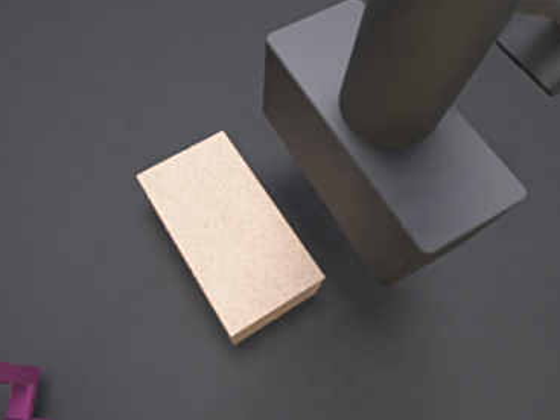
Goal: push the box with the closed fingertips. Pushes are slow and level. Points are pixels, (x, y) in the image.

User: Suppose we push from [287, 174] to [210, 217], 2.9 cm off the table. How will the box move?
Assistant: It slides, and turns counterclockwise by about 15° (seen from above).
